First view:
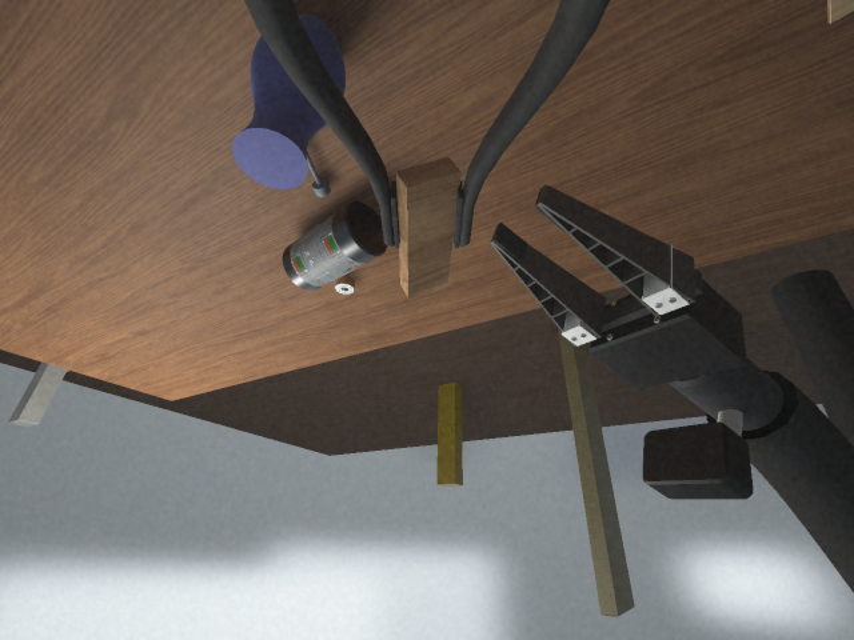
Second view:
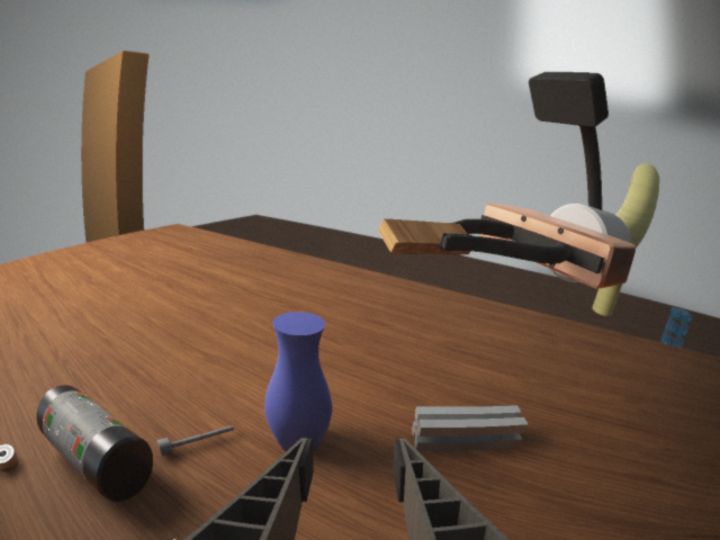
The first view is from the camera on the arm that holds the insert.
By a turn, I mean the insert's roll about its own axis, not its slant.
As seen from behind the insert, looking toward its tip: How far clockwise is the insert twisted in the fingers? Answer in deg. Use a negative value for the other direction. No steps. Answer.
-26.1

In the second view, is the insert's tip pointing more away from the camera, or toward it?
toward
